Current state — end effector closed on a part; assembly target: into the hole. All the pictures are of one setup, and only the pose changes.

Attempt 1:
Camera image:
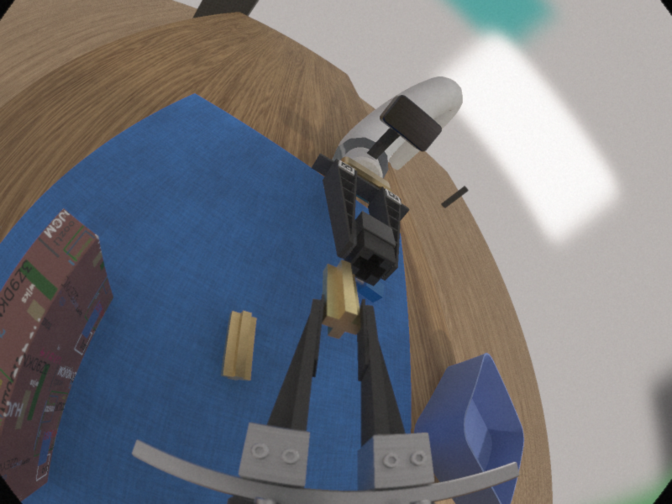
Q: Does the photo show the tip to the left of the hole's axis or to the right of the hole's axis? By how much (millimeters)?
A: left, 17.3 mm
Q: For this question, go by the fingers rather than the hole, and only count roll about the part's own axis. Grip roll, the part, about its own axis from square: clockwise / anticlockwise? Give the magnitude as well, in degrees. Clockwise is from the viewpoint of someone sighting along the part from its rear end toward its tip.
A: clockwise, 19°
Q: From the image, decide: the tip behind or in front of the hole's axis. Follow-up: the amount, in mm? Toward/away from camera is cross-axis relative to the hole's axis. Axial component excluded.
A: in front, 2.0 mm
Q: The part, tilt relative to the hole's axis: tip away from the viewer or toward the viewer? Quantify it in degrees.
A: away, 7°
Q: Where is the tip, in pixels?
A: [338, 272]
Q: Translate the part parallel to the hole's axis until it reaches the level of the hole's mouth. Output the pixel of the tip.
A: [339, 264]
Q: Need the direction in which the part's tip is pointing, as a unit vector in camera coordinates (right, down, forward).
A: [-0.03, -0.47, 0.88]
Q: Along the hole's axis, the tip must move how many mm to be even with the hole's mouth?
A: 7.2 mm

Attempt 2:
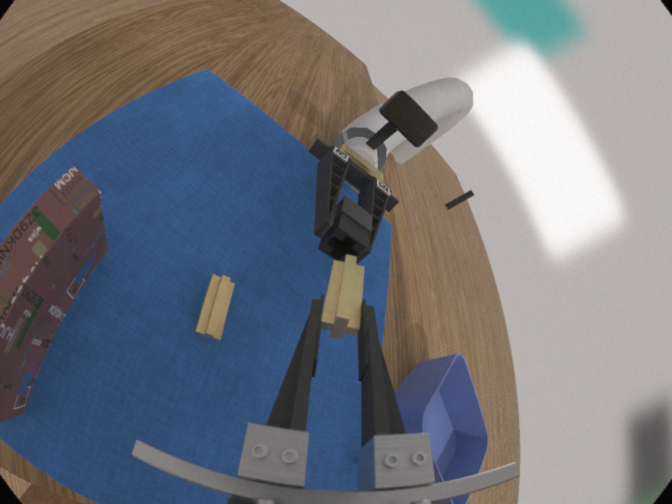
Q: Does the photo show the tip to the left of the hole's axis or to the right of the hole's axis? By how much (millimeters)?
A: right, 5.0 mm
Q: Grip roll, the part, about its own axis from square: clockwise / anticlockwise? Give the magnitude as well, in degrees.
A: clockwise, 3°
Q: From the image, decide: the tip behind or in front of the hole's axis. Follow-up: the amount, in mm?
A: in front, 3.7 mm
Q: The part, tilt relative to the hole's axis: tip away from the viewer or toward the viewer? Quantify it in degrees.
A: 0°
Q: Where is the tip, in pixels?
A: [348, 267]
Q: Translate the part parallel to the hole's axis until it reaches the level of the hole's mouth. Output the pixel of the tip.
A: [351, 244]
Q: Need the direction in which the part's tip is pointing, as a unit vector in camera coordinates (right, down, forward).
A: [0.13, -0.60, 0.79]
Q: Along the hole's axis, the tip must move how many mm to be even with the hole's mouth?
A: 20.4 mm

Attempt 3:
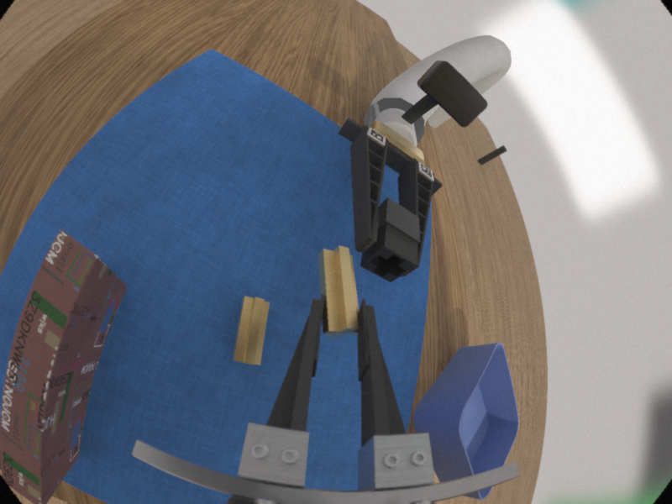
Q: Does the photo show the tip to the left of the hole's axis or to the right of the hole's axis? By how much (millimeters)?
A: left, 28.4 mm
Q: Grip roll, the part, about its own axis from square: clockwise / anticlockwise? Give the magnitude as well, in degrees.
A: clockwise, 24°
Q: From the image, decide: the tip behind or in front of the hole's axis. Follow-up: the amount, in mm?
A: in front, 6.9 mm
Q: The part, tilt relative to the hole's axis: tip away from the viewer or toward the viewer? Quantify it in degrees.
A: toward, 10°
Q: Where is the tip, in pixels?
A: [335, 254]
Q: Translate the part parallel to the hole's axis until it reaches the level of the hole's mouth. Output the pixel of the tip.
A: [336, 249]
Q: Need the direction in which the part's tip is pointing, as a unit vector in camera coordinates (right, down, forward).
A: [-0.08, -0.85, 0.53]
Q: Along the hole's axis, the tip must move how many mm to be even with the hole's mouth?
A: 3.8 mm

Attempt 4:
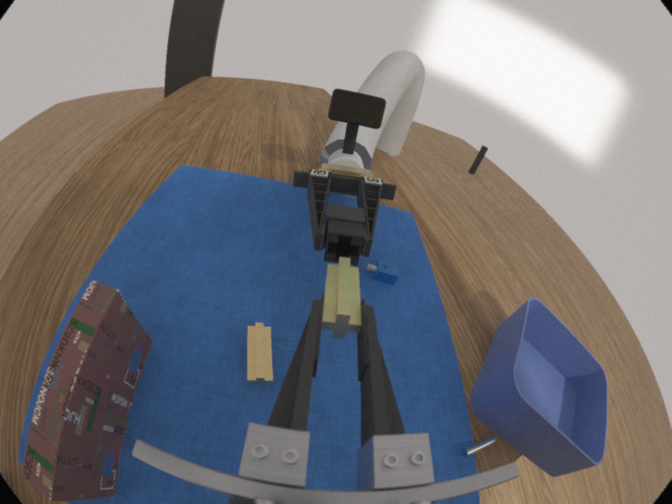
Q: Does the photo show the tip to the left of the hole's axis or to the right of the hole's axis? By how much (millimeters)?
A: 0.0 mm
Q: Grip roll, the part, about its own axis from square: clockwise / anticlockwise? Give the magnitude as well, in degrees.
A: 0°
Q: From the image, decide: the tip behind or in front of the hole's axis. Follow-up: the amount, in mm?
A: 0.0 mm
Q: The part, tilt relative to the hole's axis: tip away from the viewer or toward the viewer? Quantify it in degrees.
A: 0°
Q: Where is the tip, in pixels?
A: [342, 269]
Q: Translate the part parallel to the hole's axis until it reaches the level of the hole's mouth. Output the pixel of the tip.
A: [343, 249]
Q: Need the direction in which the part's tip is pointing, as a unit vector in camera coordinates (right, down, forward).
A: [0.03, -0.54, 0.84]
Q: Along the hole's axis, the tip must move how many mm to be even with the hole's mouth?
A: 20.4 mm
